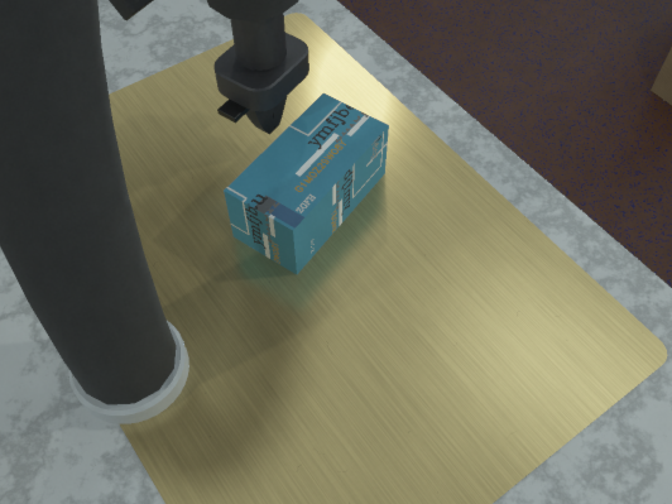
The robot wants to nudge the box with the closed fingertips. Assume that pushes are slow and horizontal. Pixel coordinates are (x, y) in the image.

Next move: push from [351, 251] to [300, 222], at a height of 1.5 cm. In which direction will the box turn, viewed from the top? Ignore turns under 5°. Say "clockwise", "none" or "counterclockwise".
clockwise

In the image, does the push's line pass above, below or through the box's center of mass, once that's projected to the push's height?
Below it

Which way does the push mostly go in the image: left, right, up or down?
left
